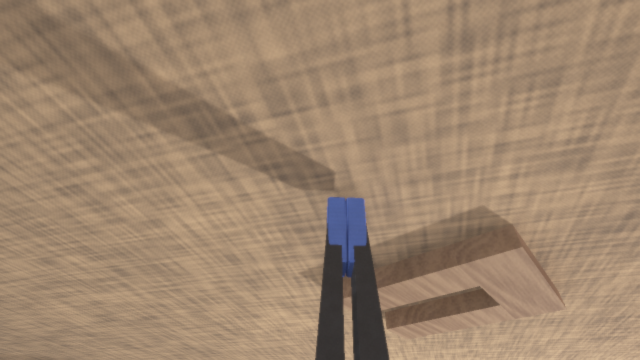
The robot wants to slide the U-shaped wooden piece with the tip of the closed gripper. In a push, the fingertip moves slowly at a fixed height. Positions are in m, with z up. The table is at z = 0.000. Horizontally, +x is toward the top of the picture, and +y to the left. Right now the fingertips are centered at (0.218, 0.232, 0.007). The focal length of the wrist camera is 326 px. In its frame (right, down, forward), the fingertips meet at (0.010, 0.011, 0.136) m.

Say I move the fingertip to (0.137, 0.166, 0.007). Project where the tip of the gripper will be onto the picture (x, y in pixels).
(449, 290)

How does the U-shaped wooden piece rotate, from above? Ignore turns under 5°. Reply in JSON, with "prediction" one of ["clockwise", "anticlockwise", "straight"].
{"prediction": "straight"}
